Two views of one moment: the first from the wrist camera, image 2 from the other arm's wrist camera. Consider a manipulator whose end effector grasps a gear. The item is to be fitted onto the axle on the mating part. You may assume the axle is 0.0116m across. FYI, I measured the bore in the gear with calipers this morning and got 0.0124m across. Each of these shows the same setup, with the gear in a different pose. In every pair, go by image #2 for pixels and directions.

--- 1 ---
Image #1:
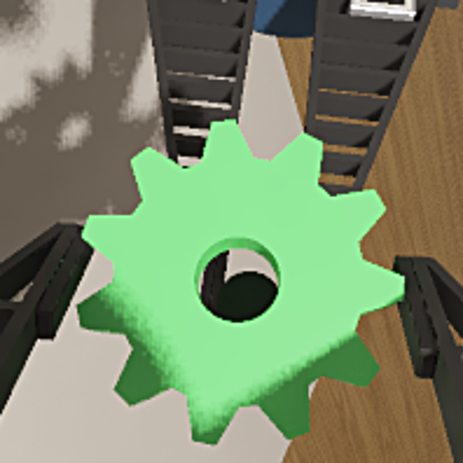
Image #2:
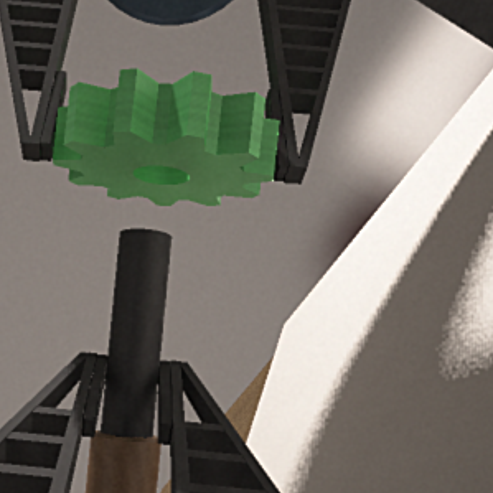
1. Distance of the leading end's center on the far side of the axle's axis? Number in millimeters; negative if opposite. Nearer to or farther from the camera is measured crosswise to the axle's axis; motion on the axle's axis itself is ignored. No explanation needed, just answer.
-1.5
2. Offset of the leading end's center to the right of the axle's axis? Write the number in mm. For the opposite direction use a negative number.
2.1
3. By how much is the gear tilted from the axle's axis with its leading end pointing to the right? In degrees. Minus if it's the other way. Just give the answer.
-0.7
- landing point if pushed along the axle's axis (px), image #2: (155, 234)

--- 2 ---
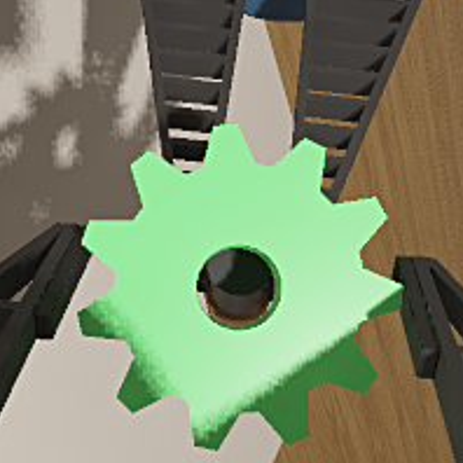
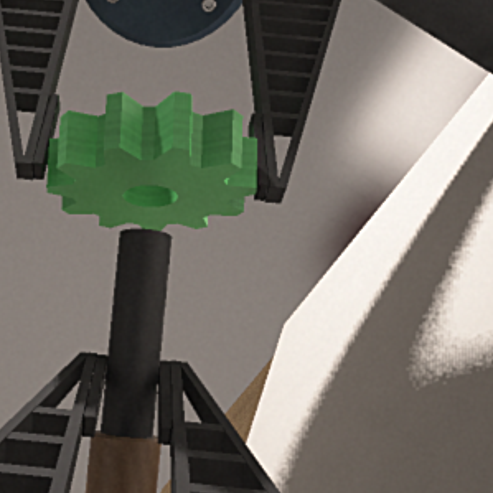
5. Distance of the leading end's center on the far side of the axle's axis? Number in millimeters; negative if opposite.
5.4
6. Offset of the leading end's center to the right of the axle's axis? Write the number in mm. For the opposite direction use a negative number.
0.2
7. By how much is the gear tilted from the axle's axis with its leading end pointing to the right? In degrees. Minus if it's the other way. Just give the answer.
2.9
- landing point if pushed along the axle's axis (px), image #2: (145, 241)
